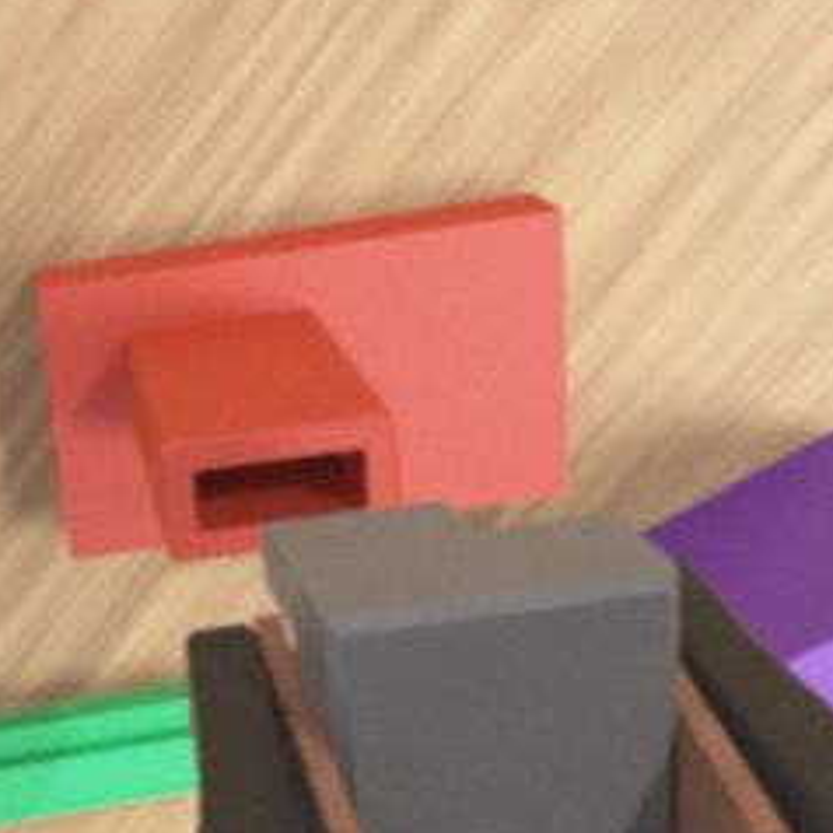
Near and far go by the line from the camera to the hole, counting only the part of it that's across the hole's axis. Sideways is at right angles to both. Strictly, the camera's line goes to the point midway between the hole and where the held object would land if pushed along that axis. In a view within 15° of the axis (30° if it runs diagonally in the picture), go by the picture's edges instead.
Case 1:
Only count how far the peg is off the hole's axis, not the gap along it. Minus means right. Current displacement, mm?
-3.3 mm

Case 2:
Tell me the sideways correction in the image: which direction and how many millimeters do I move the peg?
Left, 3.3 mm

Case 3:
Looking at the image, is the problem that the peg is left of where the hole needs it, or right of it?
It's right of it.

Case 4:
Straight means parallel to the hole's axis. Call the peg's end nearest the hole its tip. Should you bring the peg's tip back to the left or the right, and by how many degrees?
The right, 2°
